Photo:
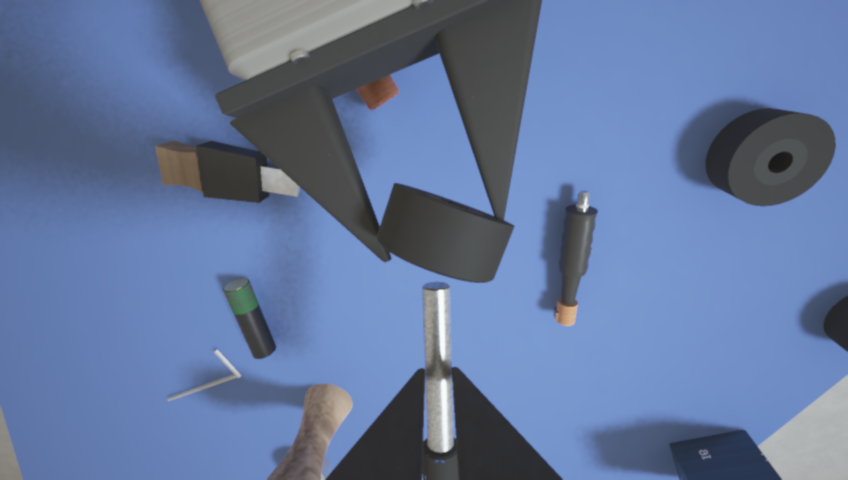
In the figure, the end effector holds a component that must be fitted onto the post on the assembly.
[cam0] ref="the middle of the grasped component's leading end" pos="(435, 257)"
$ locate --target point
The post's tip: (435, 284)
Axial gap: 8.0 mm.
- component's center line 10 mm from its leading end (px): (446, 226)
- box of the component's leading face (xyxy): [376, 235, 493, 284]
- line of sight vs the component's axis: 78°
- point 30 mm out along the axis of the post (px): (432, 184)
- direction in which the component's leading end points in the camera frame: [-0.33, 0.93, 0.17]
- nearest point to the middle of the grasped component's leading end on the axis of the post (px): (435, 258)

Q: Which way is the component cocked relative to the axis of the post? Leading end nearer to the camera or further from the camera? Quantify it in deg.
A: 1° further
